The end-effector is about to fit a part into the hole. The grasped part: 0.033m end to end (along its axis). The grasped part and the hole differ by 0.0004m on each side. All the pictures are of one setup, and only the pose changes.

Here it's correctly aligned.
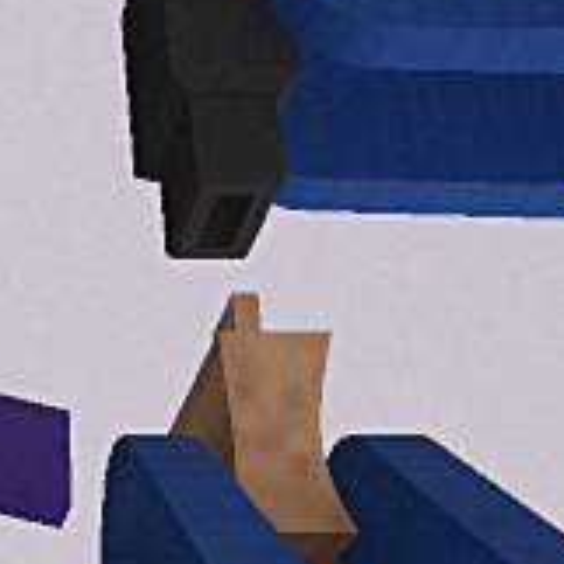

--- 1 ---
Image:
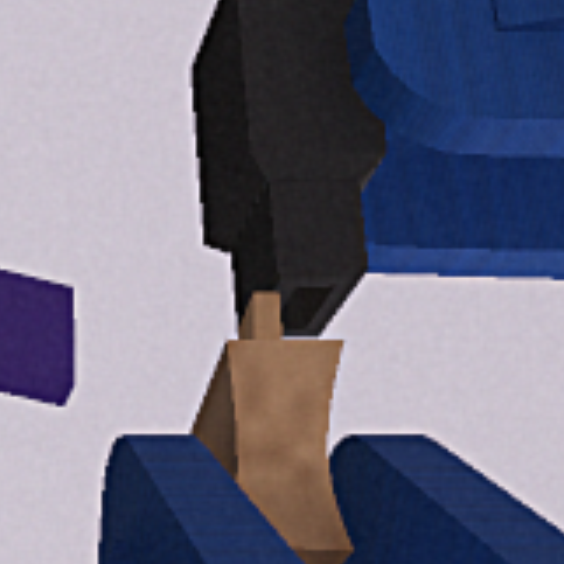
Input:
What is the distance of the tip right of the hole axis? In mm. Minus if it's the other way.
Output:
-2.8

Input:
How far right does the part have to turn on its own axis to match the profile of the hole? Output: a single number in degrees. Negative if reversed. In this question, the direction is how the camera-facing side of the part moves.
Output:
4.8

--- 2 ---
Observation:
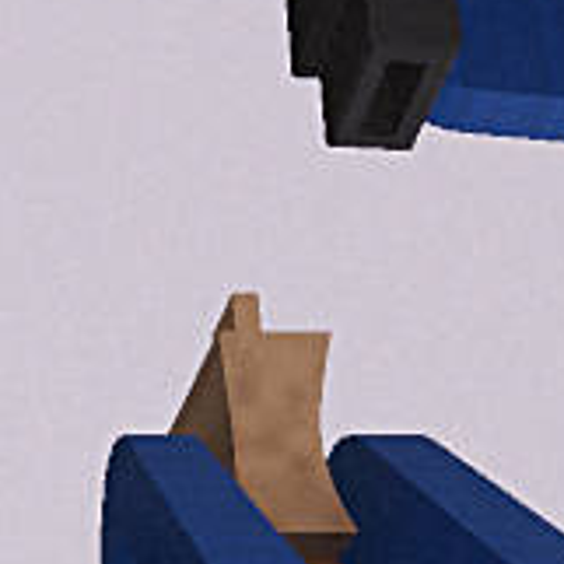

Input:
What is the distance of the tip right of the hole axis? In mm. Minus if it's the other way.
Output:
-11.4

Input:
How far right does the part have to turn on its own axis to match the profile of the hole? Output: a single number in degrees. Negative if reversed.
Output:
0.0
